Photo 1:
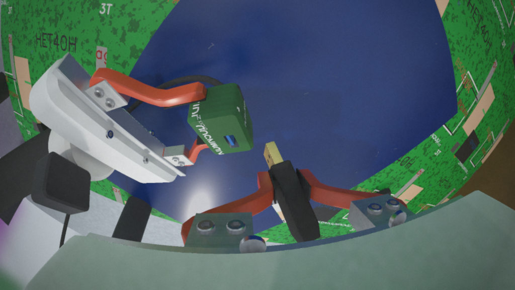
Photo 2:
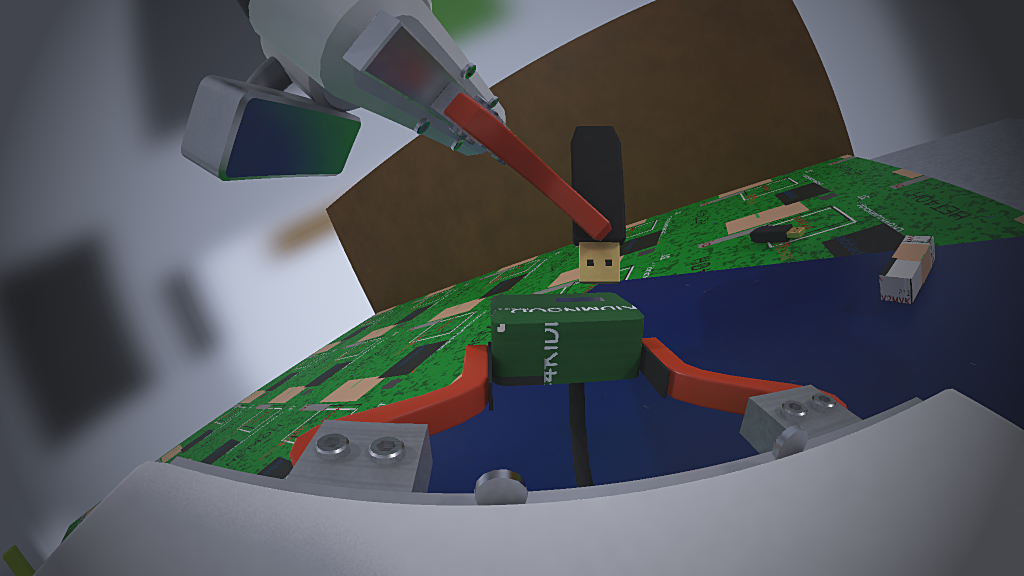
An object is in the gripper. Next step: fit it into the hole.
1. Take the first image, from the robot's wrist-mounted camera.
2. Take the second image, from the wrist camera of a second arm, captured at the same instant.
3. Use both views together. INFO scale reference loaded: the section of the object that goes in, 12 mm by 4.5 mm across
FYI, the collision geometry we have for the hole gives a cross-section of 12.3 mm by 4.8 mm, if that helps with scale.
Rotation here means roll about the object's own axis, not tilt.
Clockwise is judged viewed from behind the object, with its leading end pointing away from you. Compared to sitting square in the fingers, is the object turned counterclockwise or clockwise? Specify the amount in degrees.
Clockwise, 1 degree
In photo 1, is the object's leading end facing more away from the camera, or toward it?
Away
